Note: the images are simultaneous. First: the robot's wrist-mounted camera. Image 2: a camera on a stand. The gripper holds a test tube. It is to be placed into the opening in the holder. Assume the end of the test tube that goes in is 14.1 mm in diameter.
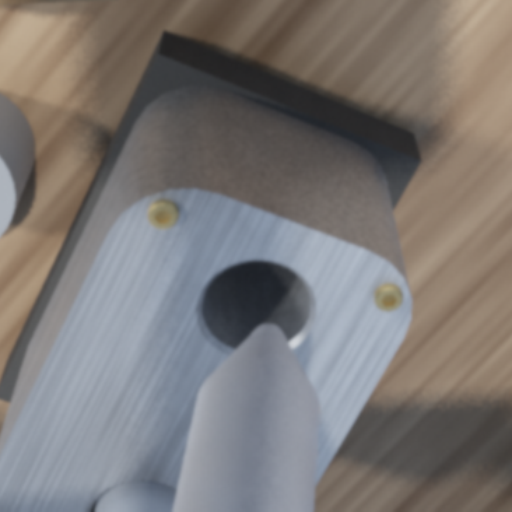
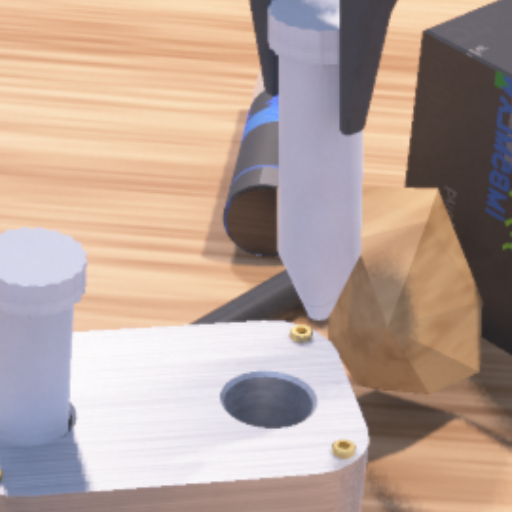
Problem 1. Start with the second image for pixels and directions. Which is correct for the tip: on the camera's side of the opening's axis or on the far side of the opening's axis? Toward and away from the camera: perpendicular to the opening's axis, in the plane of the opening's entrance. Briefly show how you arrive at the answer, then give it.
The second image: tip at (319, 314), opening at (268, 399)
The first image: tip at (268, 335), opening at (256, 310)
Let g be the gap along the axis, d the offset away from the second image's camera, and s the offset to the right in the second image
s ≈ 7.2 mm
In the second image it looks 15.0 mm out along the axis: 0.81 g + 0.58 d - 0.01 s = 15.0
In the first image it looks 2.9 mm out along the axis: 0.6 g - 0.51 d - 0.62 s = 2.9
Solving: g = 15.7 mm, d = 4.0 mm
=> Far side
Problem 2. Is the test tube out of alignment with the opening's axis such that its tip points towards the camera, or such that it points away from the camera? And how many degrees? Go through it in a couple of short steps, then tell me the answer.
If it were straight, the test tube would be seen about 56° from end-on
It's seen about 60° from end-on
Its back end leans 60 - 56 = 4° away from the camera, so its tip points towards the camera
=> Towards, 4°
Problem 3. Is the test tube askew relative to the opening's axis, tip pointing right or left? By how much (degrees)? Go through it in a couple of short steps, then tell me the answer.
Tip at (319, 314)
50 mm back along its center line: (322, 48)
If it were straight, that would be at (344, 59)
The difference has a component of 23.4 px left
At about 6.15 px/mm, that's 23.4 / 6.15 = 3.8 mm
Its back end leans asin(3.8 / 50) = 4° that way, so its tip points right
=> Right, 4°
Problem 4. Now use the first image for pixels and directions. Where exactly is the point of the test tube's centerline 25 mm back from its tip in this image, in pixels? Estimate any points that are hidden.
(245, 496)
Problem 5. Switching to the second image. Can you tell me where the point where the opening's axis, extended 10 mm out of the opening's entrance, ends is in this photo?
(273, 351)
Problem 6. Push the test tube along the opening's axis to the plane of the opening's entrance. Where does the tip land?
(311, 389)
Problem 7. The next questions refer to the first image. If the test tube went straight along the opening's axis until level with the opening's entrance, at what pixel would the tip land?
(268, 261)
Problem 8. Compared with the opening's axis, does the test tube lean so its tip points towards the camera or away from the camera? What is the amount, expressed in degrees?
Towards, 1°
